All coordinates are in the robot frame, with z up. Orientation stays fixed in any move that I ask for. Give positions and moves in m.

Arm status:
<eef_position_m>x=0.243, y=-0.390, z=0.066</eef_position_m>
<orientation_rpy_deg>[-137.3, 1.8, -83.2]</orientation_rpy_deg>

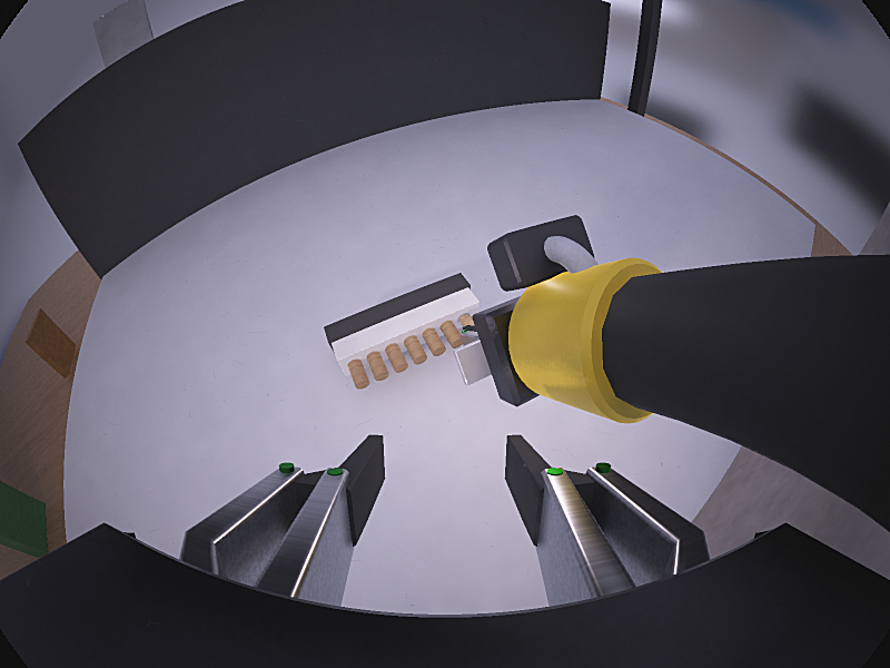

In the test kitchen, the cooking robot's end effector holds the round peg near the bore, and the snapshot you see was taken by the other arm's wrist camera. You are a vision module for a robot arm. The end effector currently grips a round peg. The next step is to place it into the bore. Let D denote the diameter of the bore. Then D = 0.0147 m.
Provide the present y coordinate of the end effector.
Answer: -0.390
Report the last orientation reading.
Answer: [-137.3, 1.8, -83.2]
